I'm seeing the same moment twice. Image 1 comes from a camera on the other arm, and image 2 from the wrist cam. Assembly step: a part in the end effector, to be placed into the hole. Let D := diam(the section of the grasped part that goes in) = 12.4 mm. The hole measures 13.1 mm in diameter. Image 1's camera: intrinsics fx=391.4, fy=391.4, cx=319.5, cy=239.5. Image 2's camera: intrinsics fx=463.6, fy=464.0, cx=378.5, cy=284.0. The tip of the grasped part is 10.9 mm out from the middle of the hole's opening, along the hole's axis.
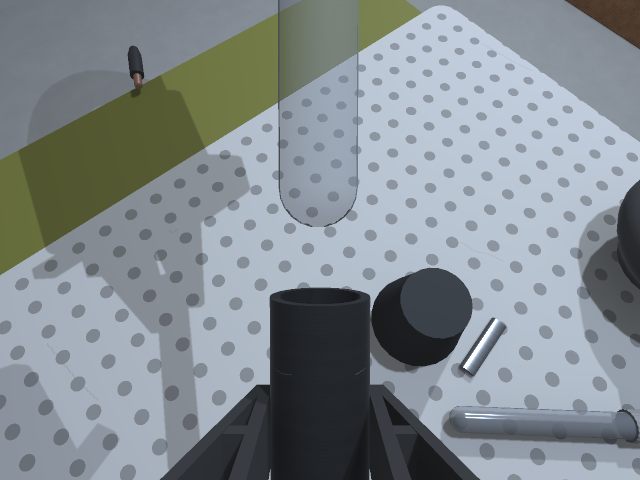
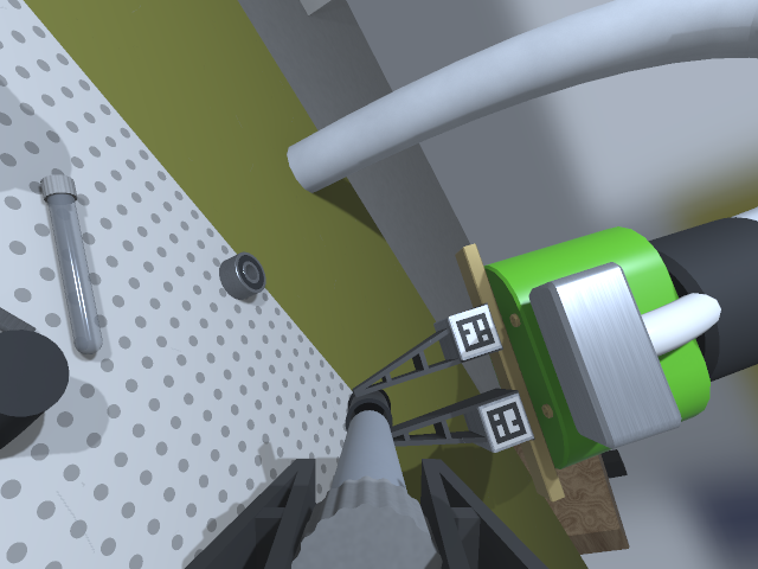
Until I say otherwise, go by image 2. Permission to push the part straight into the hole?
Yes. It's lined up and straight, so push it straight in.

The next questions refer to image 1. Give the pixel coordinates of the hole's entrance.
(320, 295)

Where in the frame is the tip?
(318, 226)

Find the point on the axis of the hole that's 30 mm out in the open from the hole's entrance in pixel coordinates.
(320, 104)

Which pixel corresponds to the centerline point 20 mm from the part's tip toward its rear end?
(318, 98)

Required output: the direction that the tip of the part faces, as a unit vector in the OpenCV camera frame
[0.00, 1.00, 0.04]

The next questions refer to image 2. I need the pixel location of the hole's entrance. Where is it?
(369, 422)

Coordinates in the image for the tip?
(369, 428)

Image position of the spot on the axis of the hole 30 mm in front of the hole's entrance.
(369, 438)

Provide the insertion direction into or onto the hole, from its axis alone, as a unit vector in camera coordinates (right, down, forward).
[-0.02, 0.15, 0.99]

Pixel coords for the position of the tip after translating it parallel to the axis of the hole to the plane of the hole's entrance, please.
(369, 423)

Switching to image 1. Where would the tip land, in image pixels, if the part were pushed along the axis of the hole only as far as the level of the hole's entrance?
(318, 295)

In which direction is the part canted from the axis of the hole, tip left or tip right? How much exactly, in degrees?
0°

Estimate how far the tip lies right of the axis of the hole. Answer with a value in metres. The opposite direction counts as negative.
-0.0003

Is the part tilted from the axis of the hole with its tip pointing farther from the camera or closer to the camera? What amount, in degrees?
0°
